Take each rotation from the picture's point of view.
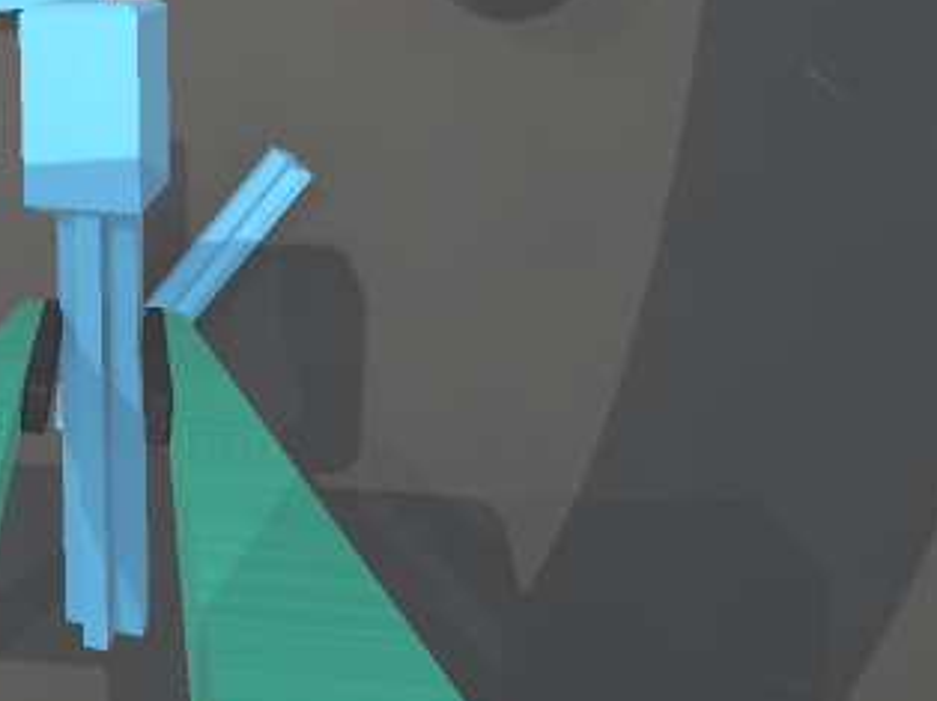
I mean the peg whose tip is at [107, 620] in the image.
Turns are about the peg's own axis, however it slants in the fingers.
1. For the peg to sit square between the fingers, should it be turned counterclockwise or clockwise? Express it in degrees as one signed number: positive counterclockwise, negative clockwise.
16
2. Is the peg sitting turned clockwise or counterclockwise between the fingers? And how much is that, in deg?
16 degrees clockwise
